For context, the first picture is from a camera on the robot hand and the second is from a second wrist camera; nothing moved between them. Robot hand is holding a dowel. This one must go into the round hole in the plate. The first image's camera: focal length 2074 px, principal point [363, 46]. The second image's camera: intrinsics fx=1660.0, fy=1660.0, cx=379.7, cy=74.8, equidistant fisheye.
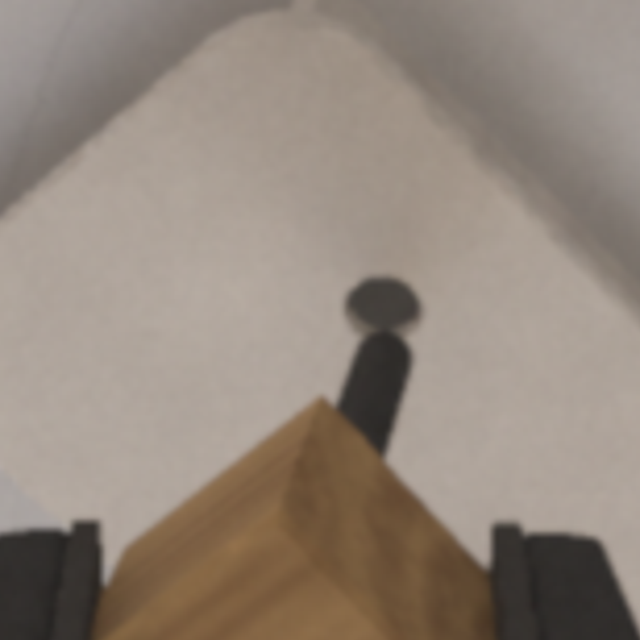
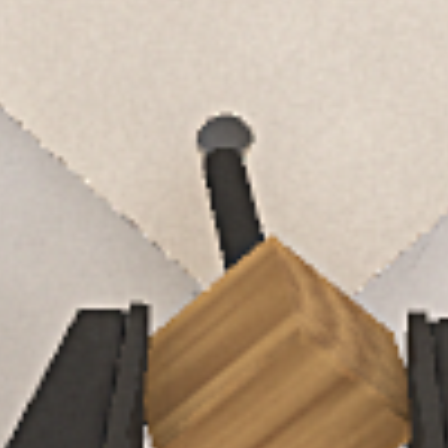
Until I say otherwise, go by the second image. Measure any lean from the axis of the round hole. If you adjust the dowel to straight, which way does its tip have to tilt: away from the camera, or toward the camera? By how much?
Away from the camera, 8 degrees
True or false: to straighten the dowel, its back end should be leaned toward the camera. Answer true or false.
true
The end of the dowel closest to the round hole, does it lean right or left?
It leans left.
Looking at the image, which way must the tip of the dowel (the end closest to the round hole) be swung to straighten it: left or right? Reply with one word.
right
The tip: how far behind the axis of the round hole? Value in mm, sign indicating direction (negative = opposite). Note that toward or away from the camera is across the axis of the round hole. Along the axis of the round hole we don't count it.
0
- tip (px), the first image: [384, 357]
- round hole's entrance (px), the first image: [382, 311]
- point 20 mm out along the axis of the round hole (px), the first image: [355, 479]
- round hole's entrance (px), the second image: [225, 140]
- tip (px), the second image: [223, 164]
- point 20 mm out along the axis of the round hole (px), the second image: [241, 228]
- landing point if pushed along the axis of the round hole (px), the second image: [219, 140]
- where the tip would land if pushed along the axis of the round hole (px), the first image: [391, 312]
